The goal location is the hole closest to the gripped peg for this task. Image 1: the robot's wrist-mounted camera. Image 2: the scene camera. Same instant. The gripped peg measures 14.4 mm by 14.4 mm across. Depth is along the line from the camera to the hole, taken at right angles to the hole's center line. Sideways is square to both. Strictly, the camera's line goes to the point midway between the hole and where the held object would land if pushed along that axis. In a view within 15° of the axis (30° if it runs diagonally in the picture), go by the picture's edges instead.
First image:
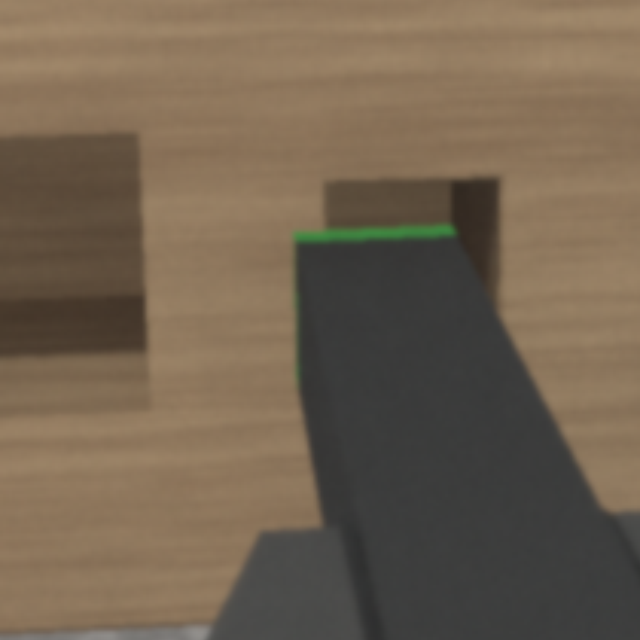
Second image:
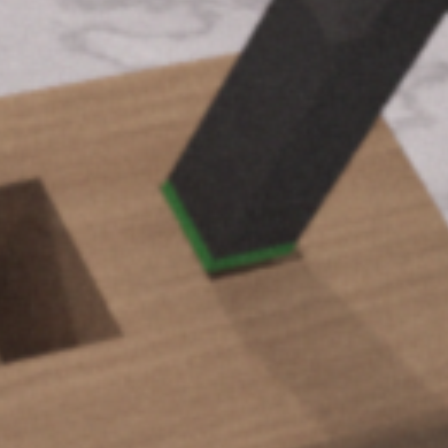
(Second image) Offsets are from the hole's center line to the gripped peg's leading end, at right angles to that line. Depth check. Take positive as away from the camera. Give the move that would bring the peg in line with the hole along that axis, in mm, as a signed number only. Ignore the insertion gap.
+4.8
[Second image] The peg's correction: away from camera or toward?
Away from the camera.
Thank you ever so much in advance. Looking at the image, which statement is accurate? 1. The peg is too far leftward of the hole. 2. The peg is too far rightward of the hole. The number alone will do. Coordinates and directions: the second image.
1
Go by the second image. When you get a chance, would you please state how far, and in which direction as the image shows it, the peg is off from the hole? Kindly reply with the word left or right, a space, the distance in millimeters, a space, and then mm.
left 1.0 mm
